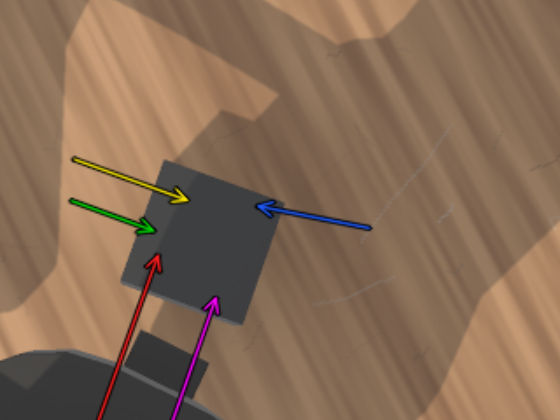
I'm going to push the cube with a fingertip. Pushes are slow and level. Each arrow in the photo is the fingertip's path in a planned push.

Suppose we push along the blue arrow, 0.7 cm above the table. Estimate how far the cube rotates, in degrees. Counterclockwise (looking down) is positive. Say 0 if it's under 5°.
18

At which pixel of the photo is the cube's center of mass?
(199, 245)

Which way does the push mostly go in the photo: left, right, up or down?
left

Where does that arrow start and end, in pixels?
From (369, 228) to (258, 206)
